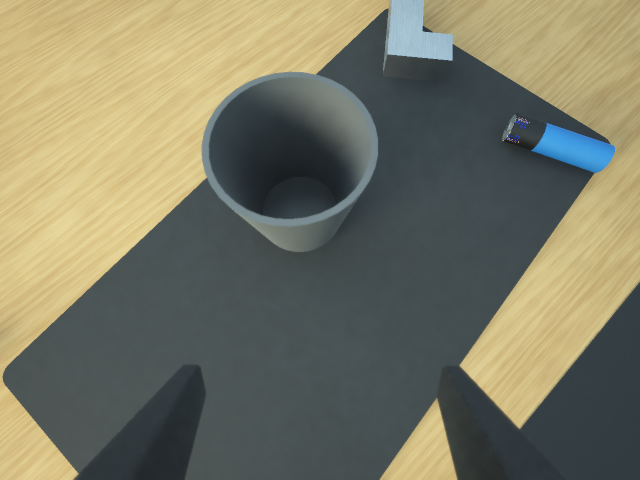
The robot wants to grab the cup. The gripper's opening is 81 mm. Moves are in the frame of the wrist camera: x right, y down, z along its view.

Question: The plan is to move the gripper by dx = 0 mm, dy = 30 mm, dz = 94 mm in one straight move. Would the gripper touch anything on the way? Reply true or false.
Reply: false
